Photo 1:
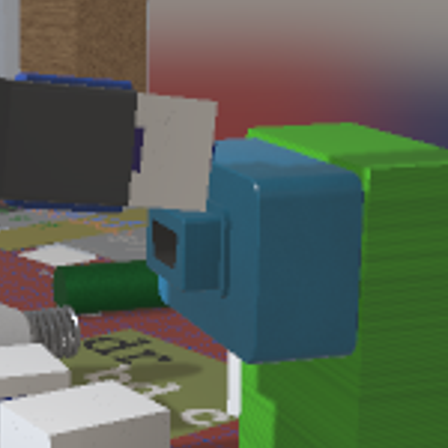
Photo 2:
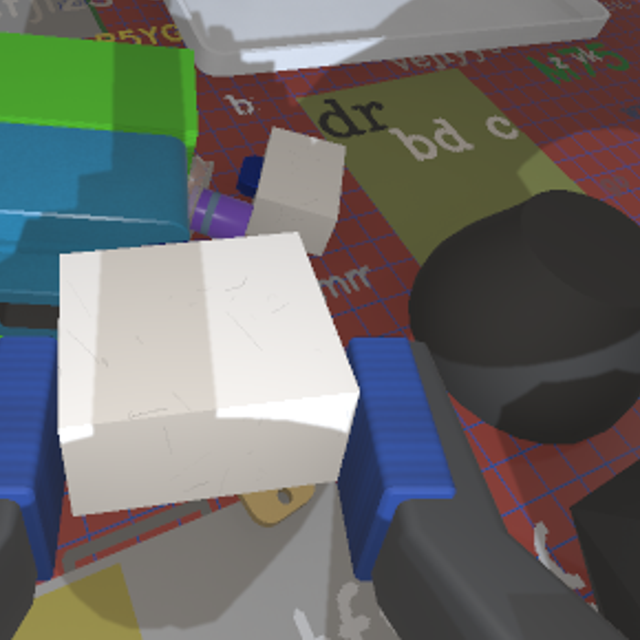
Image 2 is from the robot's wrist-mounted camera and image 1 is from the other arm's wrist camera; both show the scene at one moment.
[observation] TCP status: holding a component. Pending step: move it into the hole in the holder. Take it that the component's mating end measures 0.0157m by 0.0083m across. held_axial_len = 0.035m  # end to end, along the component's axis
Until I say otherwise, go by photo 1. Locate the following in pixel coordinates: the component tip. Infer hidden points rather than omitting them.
(200, 155)
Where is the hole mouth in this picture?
(164, 244)
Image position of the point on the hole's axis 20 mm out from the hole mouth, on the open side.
(76, 250)
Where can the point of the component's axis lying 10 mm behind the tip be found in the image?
(154, 151)
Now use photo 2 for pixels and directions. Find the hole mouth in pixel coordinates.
(37, 316)
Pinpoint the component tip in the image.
(174, 255)
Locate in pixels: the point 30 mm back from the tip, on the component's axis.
(204, 422)
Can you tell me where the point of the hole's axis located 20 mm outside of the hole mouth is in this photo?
(21, 425)
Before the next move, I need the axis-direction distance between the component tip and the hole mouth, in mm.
1.2 mm
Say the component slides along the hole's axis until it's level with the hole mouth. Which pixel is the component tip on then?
(174, 249)
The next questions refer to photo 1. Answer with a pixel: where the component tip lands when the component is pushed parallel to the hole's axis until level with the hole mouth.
(205, 155)
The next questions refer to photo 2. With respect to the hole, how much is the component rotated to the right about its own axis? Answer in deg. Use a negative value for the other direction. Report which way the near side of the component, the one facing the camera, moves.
-6
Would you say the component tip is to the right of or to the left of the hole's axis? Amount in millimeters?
Right, 23.2 mm
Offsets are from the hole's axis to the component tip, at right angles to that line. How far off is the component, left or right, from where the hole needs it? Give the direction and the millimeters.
23.2 mm right
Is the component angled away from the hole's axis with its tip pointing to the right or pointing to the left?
Left
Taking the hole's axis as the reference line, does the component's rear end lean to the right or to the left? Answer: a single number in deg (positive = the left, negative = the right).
-6
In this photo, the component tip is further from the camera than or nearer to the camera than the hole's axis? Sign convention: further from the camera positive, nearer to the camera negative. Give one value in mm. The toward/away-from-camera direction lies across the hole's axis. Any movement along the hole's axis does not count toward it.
-23.1
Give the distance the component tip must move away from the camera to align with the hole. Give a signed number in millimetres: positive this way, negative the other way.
23.1
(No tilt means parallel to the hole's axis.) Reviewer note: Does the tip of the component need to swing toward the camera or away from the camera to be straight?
The tip needs to swing 9° toward the camera.
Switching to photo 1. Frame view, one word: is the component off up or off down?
up
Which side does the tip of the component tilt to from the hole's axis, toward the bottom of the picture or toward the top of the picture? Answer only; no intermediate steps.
Down
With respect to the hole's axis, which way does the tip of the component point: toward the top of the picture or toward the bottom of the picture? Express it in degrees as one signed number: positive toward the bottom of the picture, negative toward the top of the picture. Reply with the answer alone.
8
